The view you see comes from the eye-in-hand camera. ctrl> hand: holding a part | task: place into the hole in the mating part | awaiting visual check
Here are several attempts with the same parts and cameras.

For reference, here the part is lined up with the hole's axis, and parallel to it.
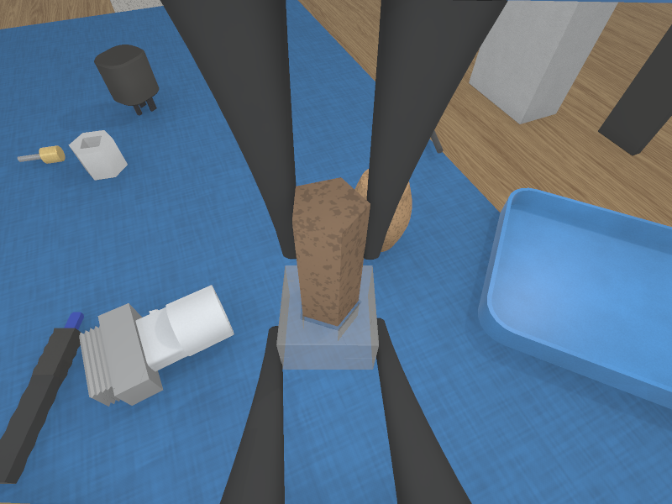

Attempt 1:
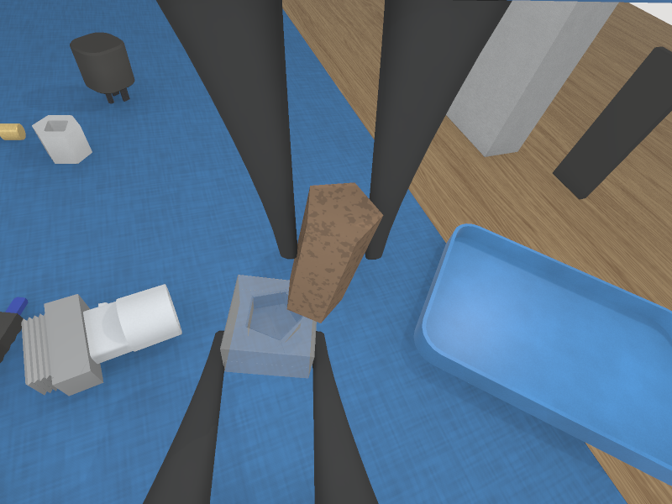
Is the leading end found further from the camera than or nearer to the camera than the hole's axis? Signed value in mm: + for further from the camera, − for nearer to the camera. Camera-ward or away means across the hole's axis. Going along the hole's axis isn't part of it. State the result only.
-1
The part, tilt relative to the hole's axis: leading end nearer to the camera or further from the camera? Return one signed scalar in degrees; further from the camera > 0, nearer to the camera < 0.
4
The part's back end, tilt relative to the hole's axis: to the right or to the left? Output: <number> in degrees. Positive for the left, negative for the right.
-3

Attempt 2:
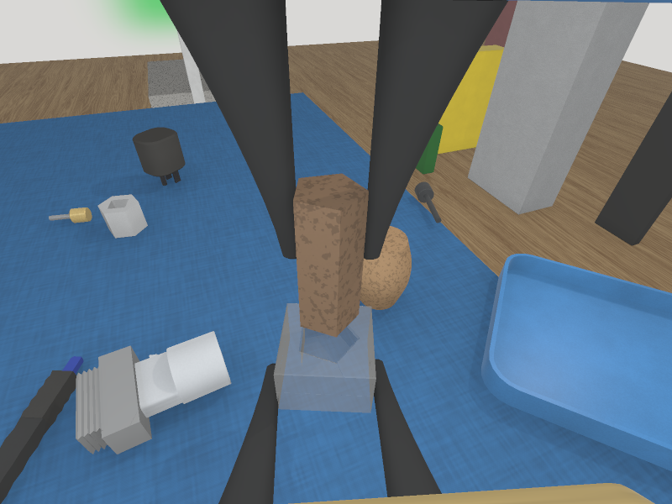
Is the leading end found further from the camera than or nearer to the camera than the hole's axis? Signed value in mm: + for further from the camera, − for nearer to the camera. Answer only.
0
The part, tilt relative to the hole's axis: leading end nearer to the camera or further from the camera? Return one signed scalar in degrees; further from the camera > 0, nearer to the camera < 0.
0
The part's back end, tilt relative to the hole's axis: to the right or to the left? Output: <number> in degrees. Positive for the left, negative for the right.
0

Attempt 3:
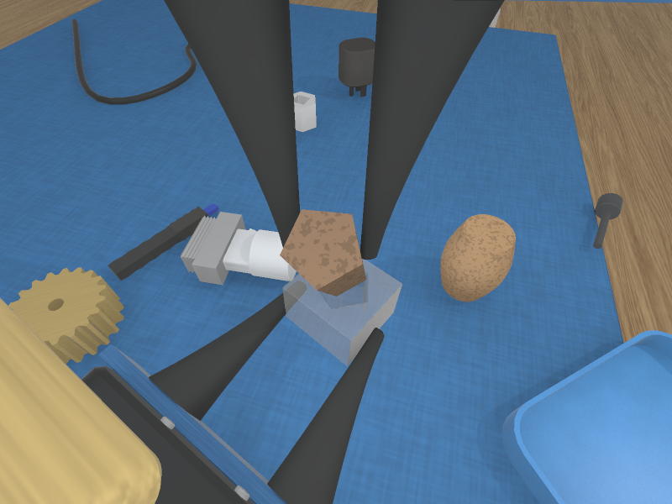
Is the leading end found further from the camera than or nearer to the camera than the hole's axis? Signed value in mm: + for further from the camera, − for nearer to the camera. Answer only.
1
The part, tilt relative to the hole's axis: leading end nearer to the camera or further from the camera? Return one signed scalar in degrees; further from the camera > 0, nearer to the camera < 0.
32
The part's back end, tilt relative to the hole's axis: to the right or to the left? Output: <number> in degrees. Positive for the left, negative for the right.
5

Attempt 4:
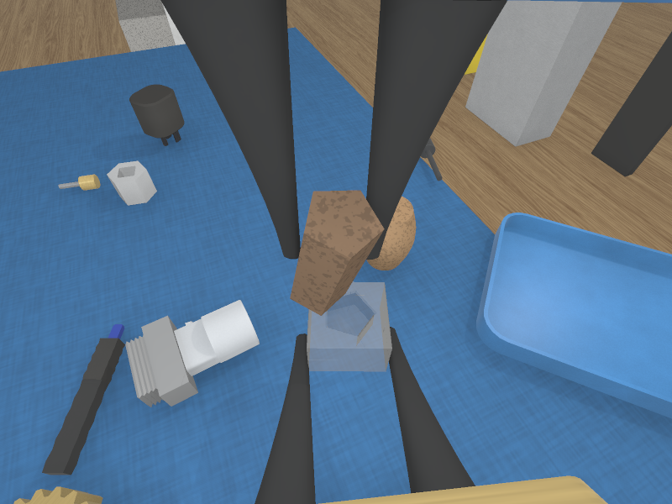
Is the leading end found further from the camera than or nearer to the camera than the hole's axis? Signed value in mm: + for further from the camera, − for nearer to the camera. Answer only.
-6
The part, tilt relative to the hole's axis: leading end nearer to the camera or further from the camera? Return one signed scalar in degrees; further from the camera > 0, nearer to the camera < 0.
15
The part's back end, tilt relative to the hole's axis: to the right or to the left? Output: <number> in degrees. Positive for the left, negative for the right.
-10

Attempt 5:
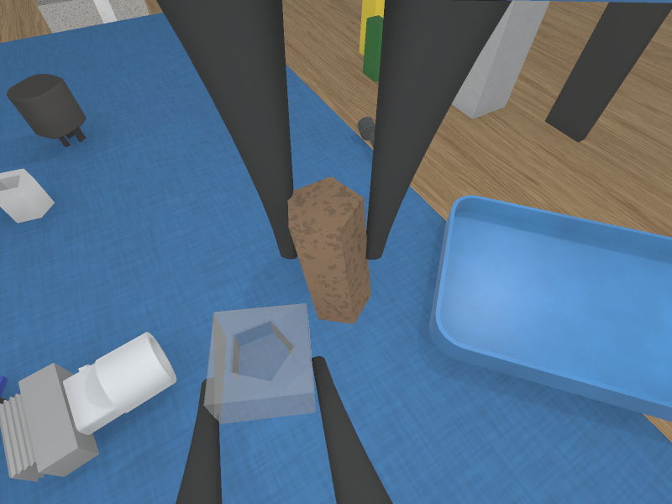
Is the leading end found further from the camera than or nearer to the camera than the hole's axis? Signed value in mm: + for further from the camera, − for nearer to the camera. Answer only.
12
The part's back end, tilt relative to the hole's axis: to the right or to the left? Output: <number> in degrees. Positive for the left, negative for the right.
7

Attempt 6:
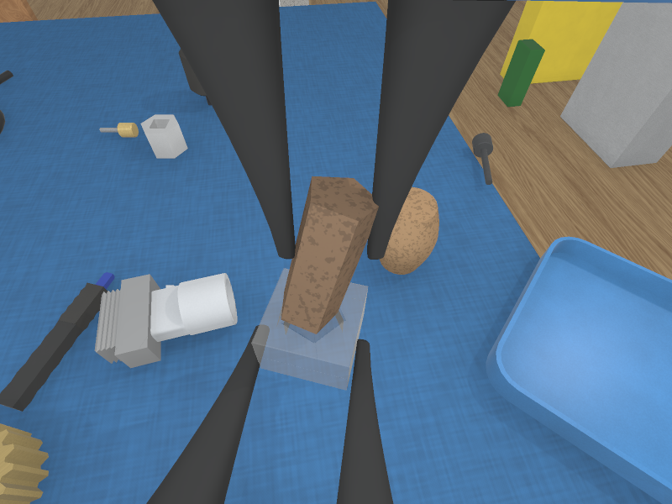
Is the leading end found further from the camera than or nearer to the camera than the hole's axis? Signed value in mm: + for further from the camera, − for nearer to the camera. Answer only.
-1
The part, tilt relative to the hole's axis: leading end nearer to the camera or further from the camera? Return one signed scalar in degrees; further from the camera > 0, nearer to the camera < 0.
-7
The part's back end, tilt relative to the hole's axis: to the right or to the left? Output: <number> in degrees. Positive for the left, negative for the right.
-14
